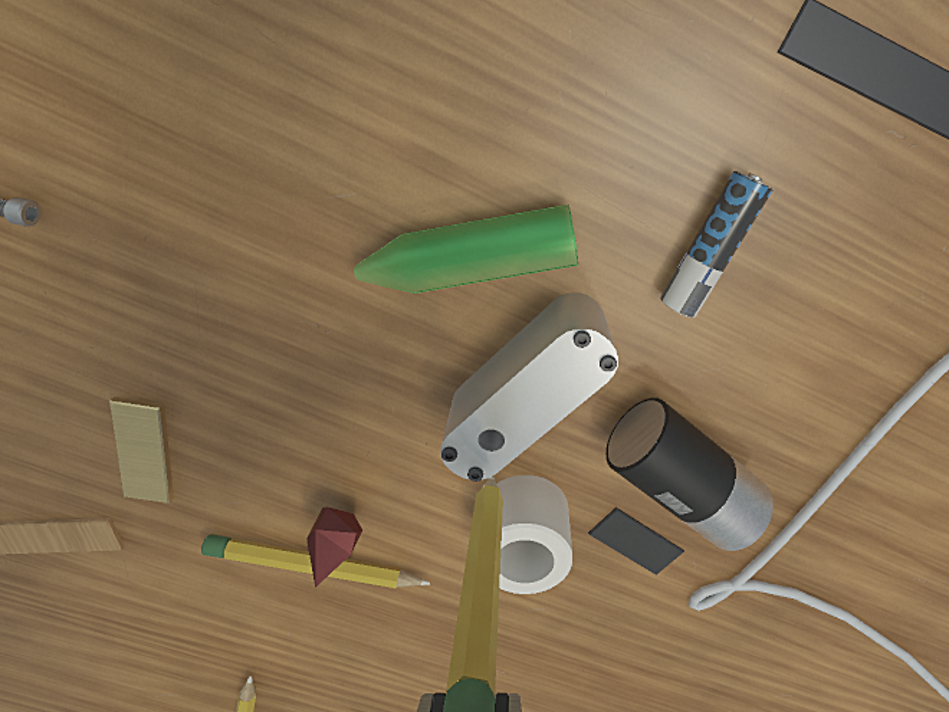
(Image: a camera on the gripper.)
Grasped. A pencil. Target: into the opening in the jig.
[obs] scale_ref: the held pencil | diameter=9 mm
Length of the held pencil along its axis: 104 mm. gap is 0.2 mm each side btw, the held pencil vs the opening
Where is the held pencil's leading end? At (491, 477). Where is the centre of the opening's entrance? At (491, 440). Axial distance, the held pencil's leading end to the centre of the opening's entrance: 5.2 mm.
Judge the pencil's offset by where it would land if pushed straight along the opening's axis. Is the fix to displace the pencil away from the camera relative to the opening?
No
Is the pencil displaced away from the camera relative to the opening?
Yes
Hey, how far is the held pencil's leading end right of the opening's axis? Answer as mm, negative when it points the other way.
1.4
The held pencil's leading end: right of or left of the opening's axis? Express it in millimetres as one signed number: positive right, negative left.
1.4
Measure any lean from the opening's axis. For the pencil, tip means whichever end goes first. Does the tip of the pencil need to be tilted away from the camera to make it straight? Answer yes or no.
no
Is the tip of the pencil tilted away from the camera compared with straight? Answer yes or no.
yes
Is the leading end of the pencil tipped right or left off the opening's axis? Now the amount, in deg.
0°
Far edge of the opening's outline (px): (490, 451)
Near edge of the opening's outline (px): (492, 429)
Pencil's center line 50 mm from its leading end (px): (483, 558)
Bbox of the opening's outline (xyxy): [478, 429, 504, 451]
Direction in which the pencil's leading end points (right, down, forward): [-0.03, -0.14, 0.99]
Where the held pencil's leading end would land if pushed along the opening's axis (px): (492, 467)
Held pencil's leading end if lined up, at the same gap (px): (490, 449)
